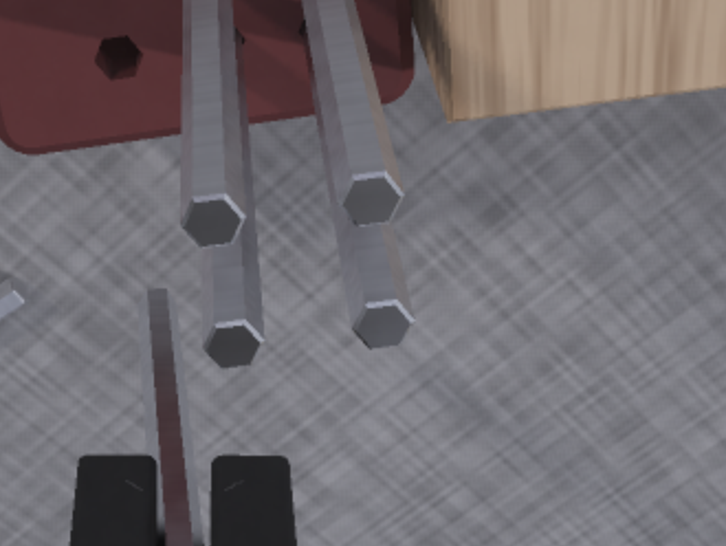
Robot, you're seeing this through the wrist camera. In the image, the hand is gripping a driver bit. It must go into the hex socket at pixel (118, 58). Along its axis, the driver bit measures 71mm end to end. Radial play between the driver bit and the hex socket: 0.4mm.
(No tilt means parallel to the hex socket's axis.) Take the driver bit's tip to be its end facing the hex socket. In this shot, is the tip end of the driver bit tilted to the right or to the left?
It's tilted to the left.
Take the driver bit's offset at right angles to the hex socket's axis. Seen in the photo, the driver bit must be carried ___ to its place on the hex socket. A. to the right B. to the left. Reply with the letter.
B
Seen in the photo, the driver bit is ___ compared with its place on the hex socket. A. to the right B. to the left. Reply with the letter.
A
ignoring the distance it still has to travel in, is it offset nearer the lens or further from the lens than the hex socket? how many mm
further from the lens, 32.8 mm
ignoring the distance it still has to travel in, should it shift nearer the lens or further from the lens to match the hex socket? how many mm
nearer the lens, 32.8 mm
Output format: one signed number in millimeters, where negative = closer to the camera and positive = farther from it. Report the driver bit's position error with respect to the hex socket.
32.8
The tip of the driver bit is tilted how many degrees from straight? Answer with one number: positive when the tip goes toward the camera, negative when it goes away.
-6°
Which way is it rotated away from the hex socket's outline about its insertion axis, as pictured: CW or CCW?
CW
